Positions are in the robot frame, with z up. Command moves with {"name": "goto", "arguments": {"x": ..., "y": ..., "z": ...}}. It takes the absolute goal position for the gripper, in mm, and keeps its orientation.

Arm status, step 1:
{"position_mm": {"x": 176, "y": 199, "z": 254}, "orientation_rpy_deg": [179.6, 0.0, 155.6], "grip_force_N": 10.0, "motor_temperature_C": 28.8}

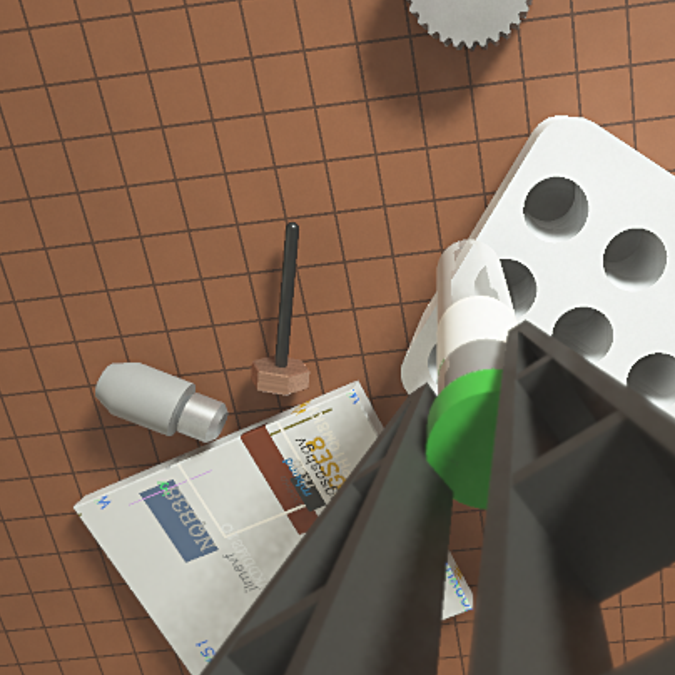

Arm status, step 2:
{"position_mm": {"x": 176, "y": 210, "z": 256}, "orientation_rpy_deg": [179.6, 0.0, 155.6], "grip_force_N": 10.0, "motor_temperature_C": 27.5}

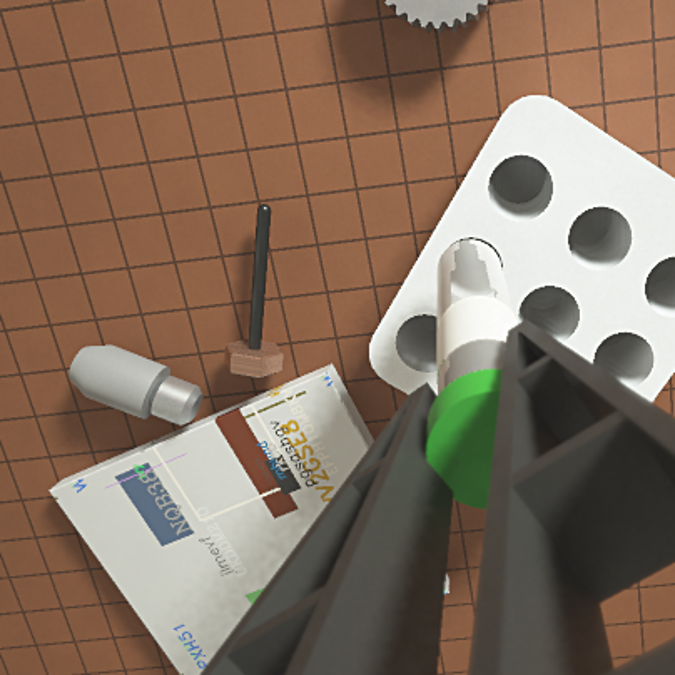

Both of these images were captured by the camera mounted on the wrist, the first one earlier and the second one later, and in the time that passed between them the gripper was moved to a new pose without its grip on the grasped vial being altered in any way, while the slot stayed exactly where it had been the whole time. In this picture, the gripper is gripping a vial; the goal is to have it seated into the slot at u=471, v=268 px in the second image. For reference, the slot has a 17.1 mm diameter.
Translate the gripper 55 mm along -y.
{"name": "goto", "arguments": {"x": 176, "y": 155, "z": 256}}
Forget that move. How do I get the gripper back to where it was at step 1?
{"name": "goto", "arguments": {"x": 176, "y": 199, "z": 254}}
